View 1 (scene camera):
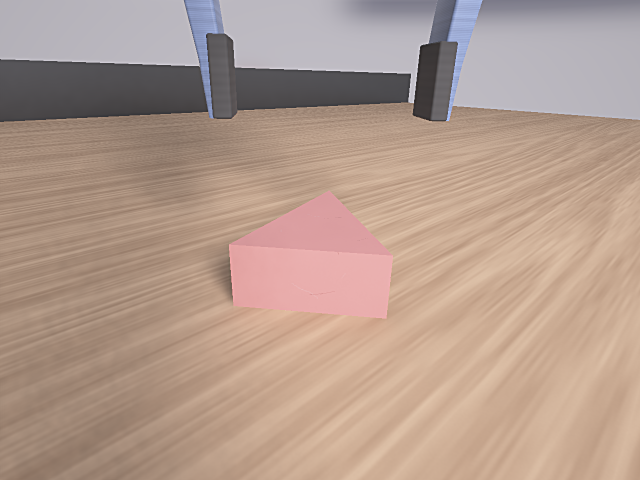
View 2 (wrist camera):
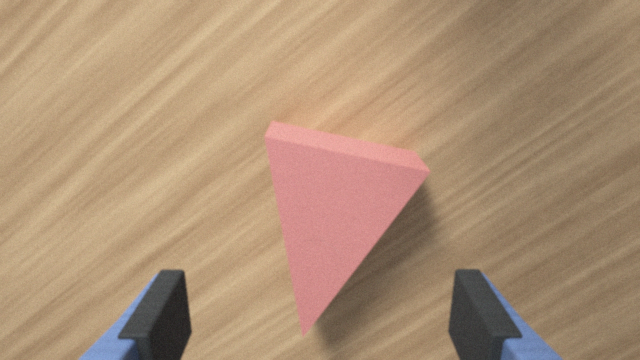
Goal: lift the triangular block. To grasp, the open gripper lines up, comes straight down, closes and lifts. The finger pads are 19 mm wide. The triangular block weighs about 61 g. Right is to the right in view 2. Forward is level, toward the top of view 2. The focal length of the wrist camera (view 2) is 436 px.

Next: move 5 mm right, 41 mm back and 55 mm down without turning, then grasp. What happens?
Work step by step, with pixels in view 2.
Open fingertips: [245, 306] and [416, 306]
Their height above the table: 16 mm
Way in: clear.
The fingers overlap it by 11 mm from their tips.
Width at the pads: 13 mm
Once gripped, the pads press on it about 20° from head-on.
Weight: about 61 g
Center of mass: [330, 208], 45 mm horizontally from the middle of where it's gripped
The pads can hold that.
Answer: It's held firmly, and lifts cleanly.

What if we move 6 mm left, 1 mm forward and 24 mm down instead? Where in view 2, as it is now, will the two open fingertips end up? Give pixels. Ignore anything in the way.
[191, 256] and [412, 256]

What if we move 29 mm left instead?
[89, 302] and [351, 301]
